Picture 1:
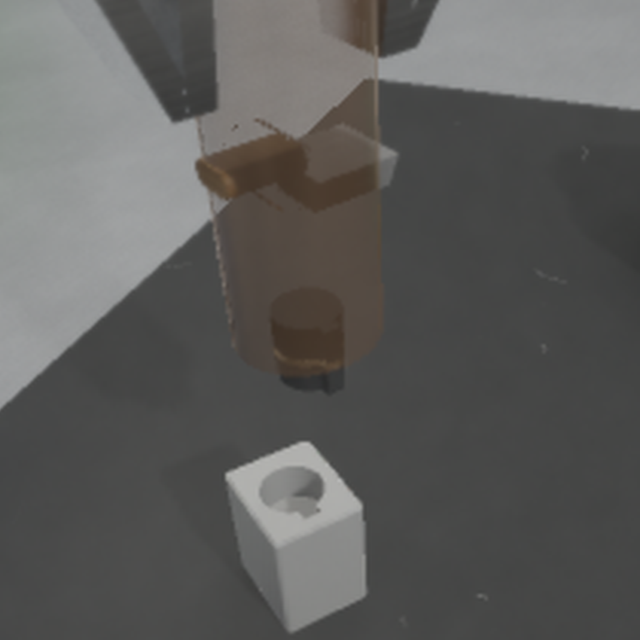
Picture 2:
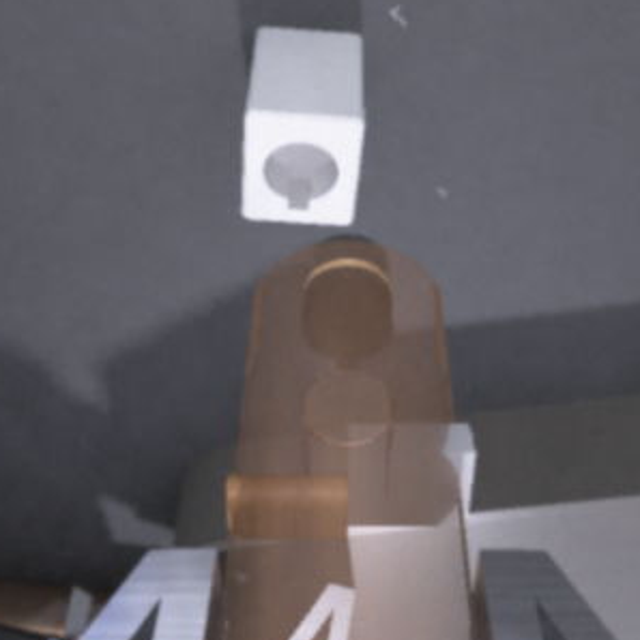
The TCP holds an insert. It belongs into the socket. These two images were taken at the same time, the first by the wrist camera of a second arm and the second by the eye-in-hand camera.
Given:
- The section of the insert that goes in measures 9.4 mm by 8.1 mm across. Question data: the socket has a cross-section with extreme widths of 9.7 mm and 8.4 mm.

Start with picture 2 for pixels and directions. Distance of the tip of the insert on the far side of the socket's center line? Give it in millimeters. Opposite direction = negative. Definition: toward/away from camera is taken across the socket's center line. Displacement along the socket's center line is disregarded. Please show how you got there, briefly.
Picture 2: tip at (347,263), socket at (300,172)
Picture 1: tip at (311,370), socket at (292,488)
Let g be the gap along the axis, d the offset away from picture 2's camera, and s the offset to the right in picture 2
s ≈ 5.1 mm
In picture 2 it looks 8.5 mm out along the axis: 0.63 g + 0.78 d - 0.03 s = 8.5
In picture 1 it looks 13.5 mm out along the axis: 0.71 g - 0.63 d + 0.3 s = 13.5
Solving: g = 15.6 mm, d = -1.5 mm
Final answer: -1.5
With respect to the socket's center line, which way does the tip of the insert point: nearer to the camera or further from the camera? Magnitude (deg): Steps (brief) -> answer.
If it were straight, the insert would be seen about 44° from end-on
It's seen about 44° from end-on
Its tail end leans 44 - 44 = 0°
Final answer: 0 degrees
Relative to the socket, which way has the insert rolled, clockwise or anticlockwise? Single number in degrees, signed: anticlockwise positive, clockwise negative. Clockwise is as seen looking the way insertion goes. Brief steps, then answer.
Across its tip, its midline runs from (307,263) to (387,263)
Matched to the socket, that would run from (308,260) to (386,265)
So it's rolled about 5° anticlockwise
Final answer: 5
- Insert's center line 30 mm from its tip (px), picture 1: (287,112)
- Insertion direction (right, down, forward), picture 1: [0.05, 0.71, 0.71]
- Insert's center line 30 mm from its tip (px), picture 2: (347,553)
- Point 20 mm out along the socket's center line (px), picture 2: (292,306)
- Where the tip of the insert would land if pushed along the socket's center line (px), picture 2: (347,163)
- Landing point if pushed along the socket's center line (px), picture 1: (320,466)
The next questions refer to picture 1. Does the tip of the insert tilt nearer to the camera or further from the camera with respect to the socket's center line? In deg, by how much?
0 degrees
